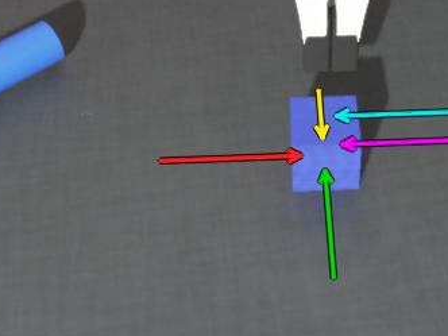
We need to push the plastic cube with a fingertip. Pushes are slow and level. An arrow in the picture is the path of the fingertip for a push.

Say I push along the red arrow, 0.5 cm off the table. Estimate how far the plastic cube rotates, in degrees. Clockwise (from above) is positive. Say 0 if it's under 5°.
0
